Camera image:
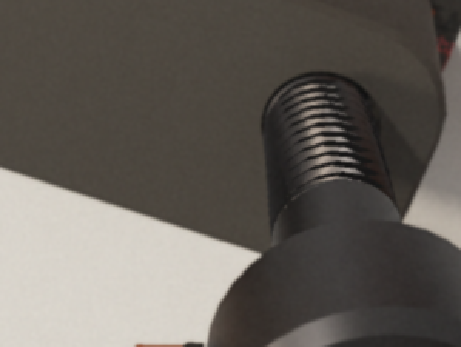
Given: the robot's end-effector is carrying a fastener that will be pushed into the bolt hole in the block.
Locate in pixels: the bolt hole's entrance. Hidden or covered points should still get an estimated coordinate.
(321, 126)
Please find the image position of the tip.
(318, 122)
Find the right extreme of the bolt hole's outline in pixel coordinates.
(381, 131)
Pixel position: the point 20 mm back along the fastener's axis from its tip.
(340, 251)
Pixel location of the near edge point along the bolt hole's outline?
(325, 71)
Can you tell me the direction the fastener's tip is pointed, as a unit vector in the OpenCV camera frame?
[-0.13, -0.32, 0.94]
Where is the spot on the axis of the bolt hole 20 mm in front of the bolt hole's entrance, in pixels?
(311, 246)
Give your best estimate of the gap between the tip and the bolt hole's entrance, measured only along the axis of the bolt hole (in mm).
2.9 mm
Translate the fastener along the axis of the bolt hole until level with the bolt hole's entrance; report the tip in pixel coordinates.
(319, 108)
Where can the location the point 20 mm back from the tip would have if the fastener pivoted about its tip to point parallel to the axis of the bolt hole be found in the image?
(307, 246)
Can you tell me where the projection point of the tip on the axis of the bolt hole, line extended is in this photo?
(320, 141)
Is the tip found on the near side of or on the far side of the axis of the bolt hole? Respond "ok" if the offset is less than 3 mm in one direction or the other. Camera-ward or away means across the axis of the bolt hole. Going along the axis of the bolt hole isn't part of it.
ok
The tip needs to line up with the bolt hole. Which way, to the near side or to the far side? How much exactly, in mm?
far side, 1.8 mm
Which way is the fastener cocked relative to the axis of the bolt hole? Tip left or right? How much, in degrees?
left, 6.8°
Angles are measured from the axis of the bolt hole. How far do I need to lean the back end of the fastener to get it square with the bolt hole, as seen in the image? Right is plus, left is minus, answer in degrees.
-6.8°
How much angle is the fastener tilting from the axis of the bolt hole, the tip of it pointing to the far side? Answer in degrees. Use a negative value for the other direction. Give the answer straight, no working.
-1.0
